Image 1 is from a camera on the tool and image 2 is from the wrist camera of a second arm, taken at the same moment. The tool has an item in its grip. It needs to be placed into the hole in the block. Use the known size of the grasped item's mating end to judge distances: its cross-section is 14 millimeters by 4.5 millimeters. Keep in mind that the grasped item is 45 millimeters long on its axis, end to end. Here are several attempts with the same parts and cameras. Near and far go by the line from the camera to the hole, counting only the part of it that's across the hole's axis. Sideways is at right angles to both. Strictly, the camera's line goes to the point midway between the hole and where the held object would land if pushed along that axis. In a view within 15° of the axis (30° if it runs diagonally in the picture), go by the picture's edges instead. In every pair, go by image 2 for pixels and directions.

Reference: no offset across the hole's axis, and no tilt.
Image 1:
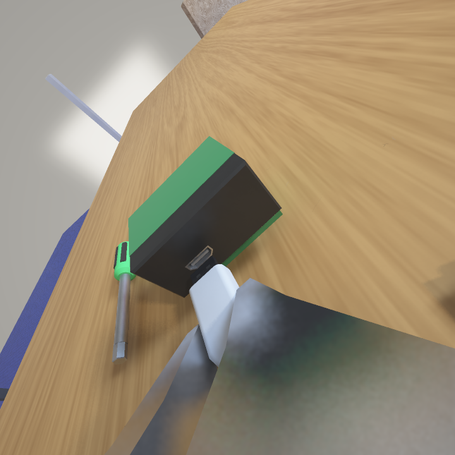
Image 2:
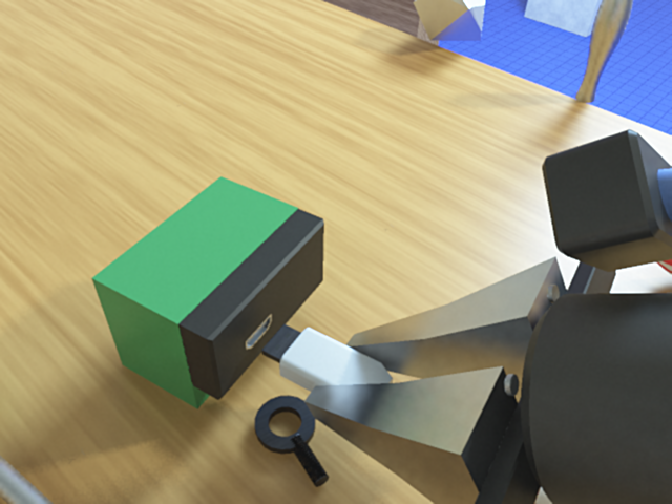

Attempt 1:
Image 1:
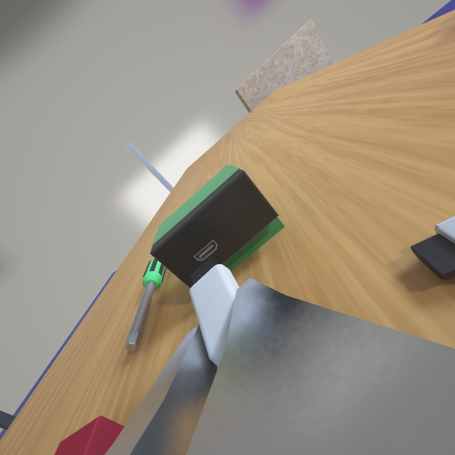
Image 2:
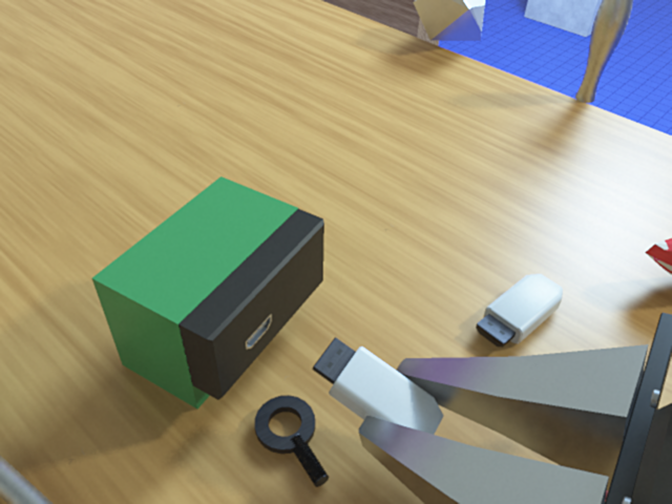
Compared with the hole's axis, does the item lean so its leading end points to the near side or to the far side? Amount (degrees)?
14.8° to the near side
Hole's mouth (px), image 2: (258, 333)
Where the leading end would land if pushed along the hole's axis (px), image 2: (258, 321)

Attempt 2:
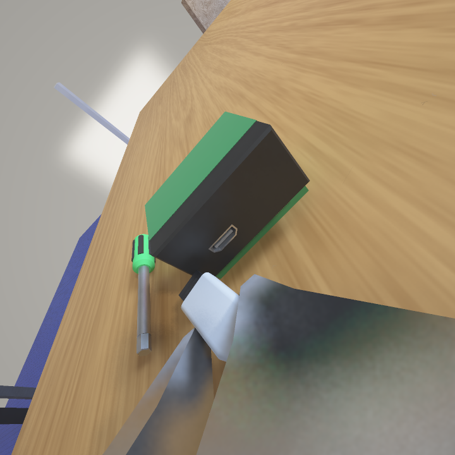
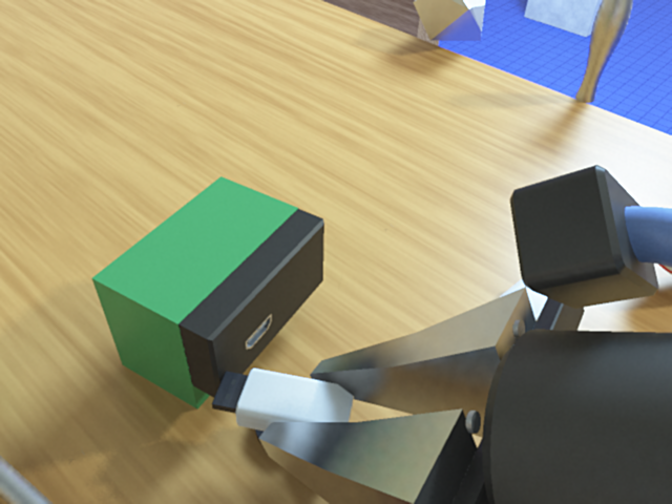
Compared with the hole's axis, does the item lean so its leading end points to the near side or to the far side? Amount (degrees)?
10.2° to the near side
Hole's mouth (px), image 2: (258, 333)
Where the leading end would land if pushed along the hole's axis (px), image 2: (213, 387)

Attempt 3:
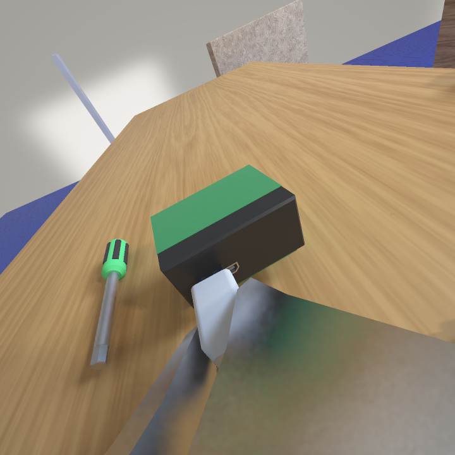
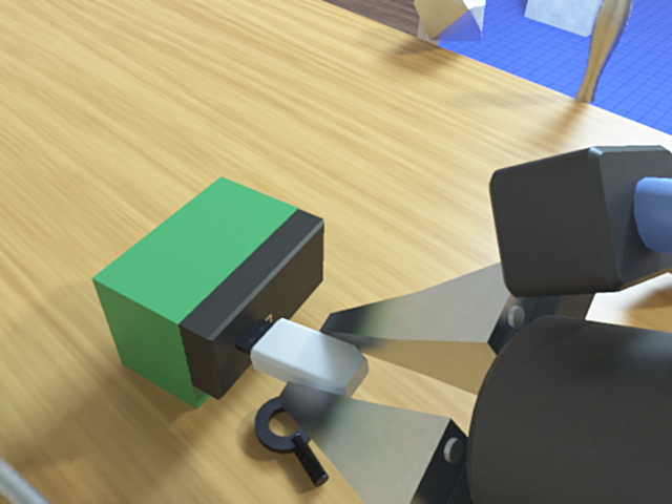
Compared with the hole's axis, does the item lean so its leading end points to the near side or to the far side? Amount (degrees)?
10.2° to the far side
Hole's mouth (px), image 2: (258, 333)
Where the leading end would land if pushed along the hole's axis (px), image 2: (246, 334)

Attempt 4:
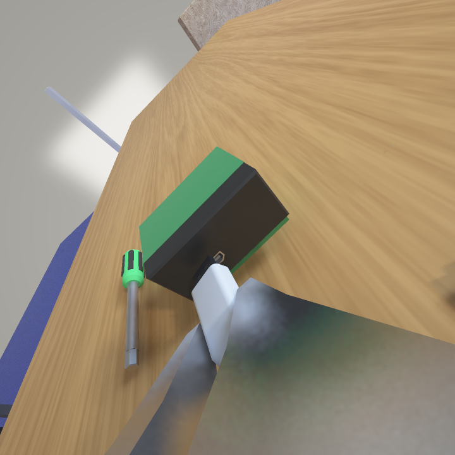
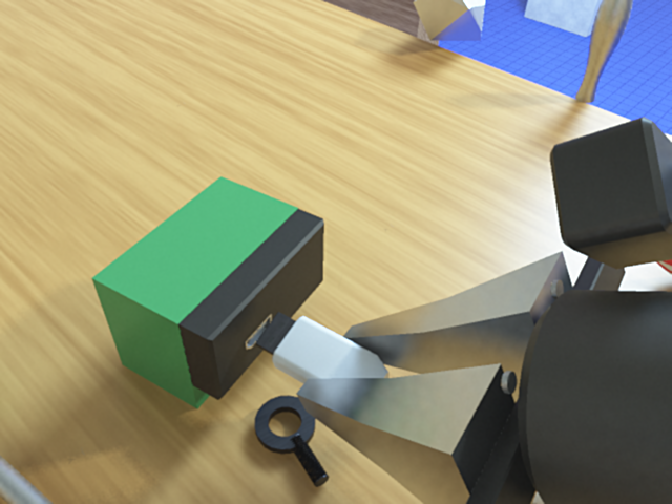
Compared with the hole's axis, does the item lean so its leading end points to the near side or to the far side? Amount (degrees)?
0.4° to the far side
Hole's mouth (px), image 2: (258, 333)
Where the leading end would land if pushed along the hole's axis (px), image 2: (254, 323)

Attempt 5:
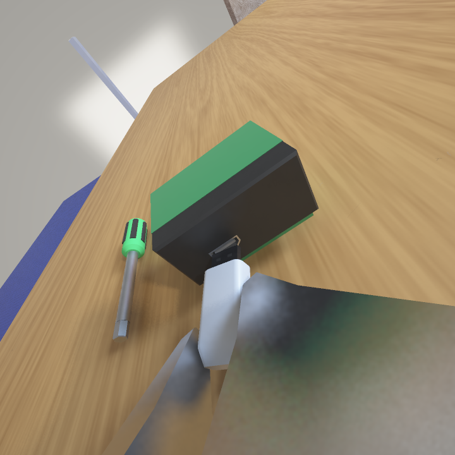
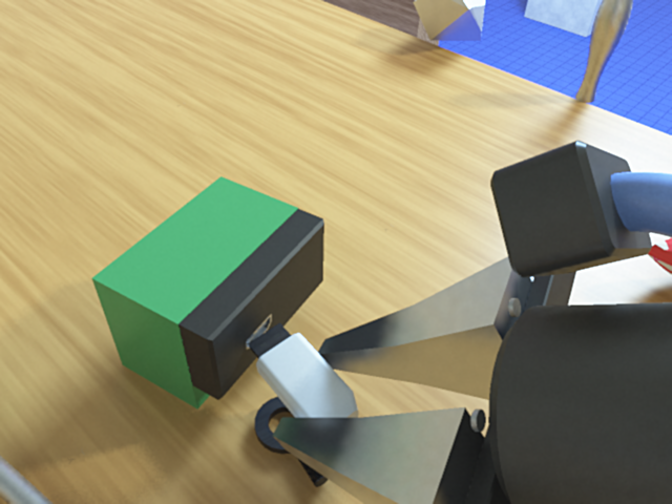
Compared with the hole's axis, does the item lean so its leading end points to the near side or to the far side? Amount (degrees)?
9.7° to the far side
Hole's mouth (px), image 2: (258, 333)
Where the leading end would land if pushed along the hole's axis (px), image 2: (258, 333)
